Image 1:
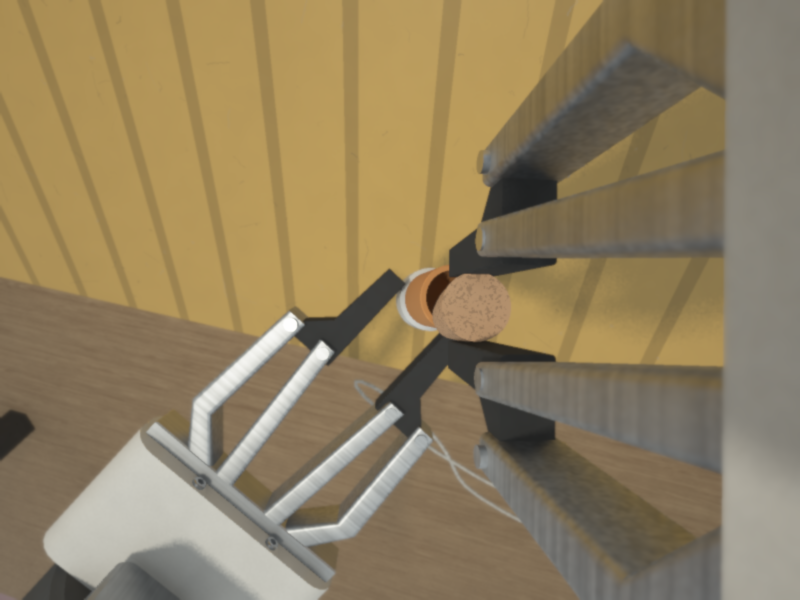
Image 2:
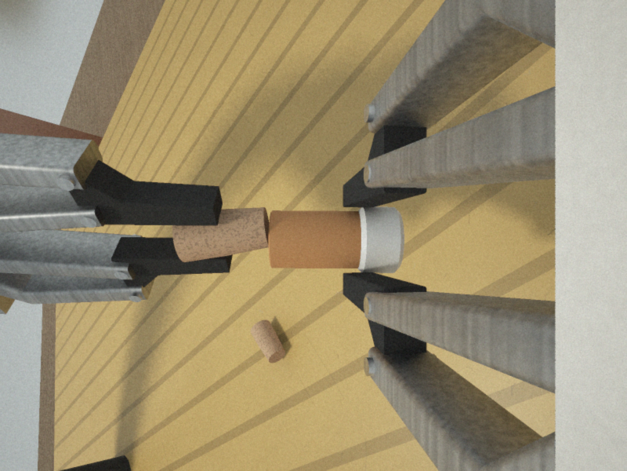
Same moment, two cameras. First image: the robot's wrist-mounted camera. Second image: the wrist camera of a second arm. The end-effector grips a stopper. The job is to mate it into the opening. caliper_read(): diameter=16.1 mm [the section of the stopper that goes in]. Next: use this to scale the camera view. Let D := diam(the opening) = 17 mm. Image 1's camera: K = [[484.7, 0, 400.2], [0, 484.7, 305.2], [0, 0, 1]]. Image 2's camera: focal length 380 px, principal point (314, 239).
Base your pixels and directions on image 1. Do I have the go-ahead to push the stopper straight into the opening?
Not yet. Tilt the stopper's tail end 5 degrees to the right and 6 degrees toward the bottom of the picture, pivoting on its tip. Shift the stopper 5.7 mm toward the top of the picture. Then slide it straight in.
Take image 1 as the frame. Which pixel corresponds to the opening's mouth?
(453, 297)
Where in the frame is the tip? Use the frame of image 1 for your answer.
(455, 316)
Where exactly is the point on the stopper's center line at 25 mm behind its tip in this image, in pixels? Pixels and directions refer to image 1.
(472, 308)
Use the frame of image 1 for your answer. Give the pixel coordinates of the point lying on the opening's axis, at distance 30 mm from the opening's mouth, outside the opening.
(483, 295)
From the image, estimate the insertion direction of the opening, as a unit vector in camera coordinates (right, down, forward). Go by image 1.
[-0.15, 0.00, 0.99]
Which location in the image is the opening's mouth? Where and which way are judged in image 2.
(271, 239)
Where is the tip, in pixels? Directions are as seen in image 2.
(267, 227)
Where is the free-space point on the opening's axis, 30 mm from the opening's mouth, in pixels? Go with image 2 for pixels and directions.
(186, 238)
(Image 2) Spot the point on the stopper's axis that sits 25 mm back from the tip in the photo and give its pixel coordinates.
(195, 236)
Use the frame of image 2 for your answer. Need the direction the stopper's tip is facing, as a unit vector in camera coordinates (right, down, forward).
[0.99, -0.12, -0.01]
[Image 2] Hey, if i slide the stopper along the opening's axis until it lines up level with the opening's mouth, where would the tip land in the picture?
(270, 227)
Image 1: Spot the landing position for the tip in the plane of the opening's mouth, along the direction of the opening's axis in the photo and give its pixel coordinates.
(454, 316)
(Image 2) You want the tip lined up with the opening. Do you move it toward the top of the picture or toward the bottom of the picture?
Down
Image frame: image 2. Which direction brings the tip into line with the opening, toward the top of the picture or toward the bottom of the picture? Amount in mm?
Down, 4.2 mm
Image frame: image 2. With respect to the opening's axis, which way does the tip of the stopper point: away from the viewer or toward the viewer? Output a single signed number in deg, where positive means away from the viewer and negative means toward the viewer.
-1
